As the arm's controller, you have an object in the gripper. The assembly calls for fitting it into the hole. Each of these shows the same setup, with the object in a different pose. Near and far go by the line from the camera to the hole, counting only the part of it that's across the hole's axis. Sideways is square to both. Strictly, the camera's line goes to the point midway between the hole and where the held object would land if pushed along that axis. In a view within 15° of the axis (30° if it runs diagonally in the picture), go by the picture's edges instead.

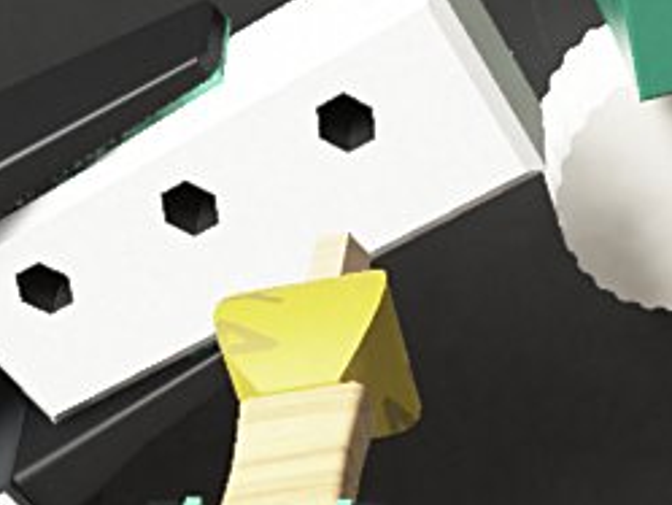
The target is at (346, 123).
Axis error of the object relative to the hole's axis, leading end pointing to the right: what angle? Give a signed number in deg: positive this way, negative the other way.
+3

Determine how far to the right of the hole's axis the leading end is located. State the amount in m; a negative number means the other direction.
+0.001

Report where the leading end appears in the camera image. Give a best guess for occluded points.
(340, 258)

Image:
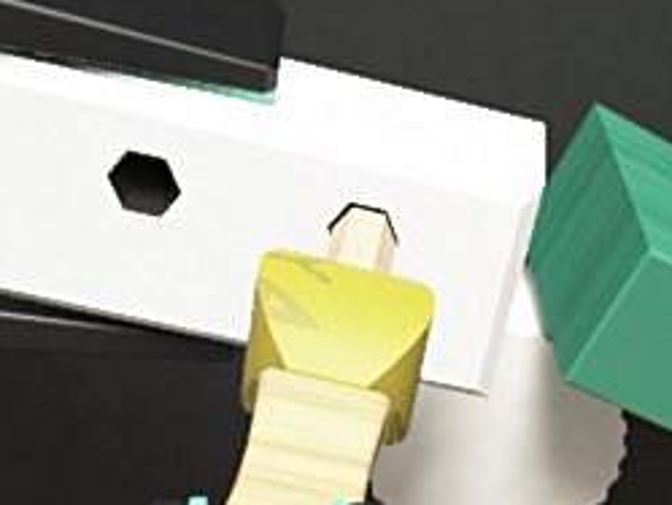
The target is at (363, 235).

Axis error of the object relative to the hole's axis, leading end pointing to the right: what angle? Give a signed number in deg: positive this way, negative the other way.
+3

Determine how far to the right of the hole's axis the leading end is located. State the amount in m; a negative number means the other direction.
0.000

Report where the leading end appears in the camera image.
(364, 235)

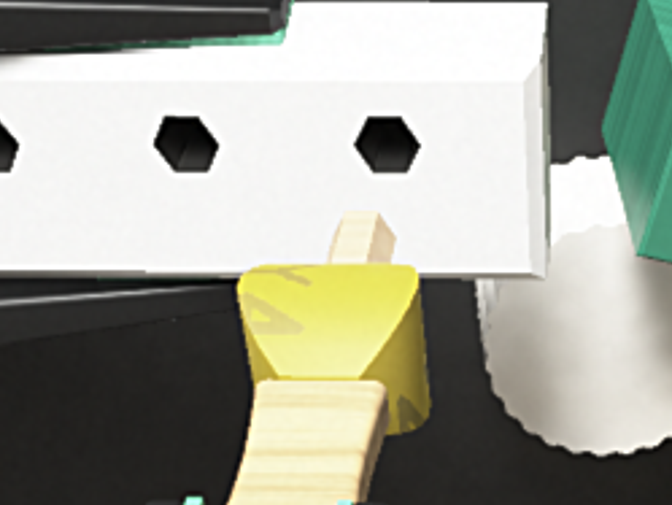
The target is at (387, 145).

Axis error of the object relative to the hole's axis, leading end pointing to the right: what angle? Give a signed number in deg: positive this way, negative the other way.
0

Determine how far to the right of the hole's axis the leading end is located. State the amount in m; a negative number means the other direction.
0.000

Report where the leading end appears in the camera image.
(365, 235)

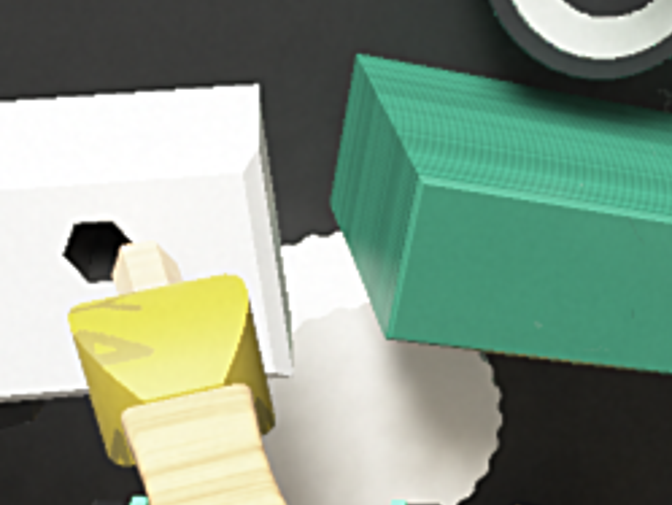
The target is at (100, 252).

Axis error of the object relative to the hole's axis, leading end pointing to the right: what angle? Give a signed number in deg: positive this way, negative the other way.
-9

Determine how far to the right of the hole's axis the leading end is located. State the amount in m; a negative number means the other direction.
+0.004

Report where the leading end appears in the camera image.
(144, 267)

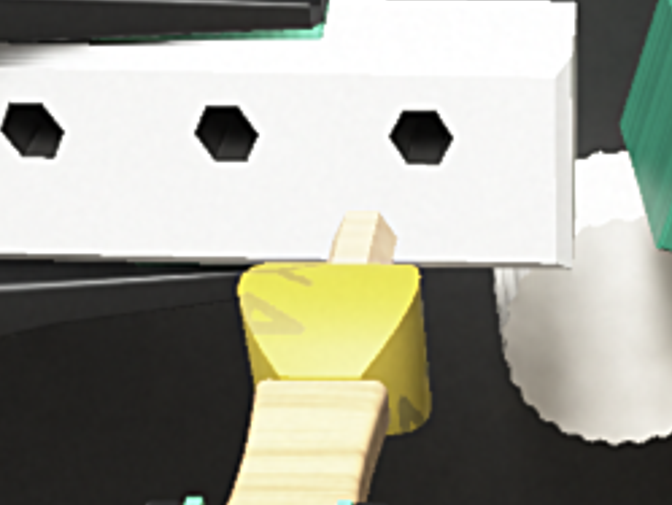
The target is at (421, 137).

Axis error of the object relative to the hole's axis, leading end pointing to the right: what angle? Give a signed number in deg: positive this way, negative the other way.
0

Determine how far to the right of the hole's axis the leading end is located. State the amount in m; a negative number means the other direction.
-0.003

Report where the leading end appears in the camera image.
(366, 235)

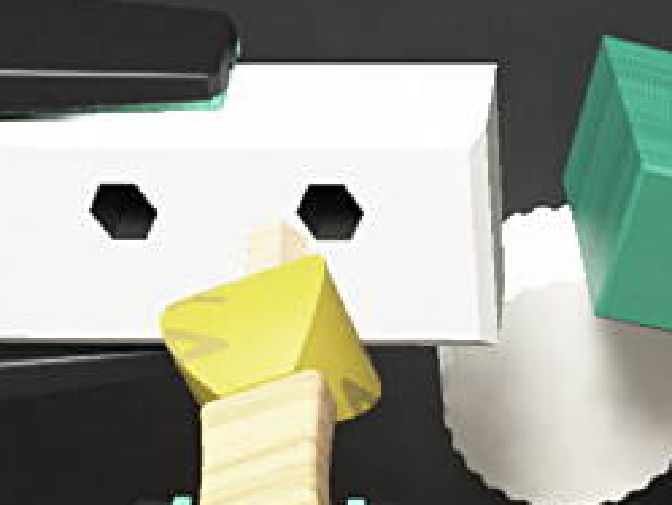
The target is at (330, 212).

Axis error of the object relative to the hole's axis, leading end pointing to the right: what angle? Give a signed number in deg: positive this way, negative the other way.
-7

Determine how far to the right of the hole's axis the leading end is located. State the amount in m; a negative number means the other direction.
-0.004

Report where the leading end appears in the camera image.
(277, 246)

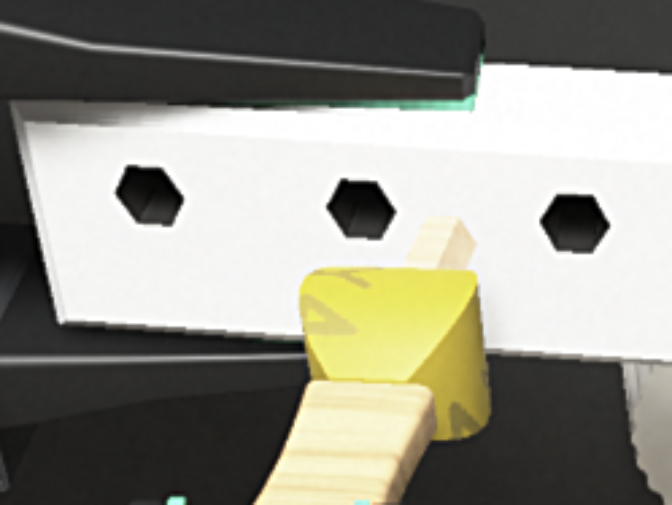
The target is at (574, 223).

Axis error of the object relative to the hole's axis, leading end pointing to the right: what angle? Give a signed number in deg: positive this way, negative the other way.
+4

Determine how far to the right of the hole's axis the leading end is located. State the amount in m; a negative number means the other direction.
-0.012

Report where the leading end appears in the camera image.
(446, 241)

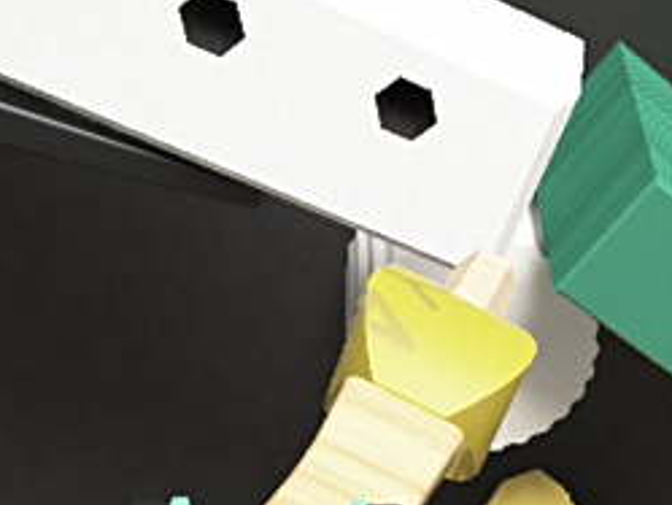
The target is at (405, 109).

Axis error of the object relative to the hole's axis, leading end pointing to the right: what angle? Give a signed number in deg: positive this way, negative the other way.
+11

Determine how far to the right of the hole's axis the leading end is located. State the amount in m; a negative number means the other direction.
+0.012

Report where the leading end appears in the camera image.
(487, 276)
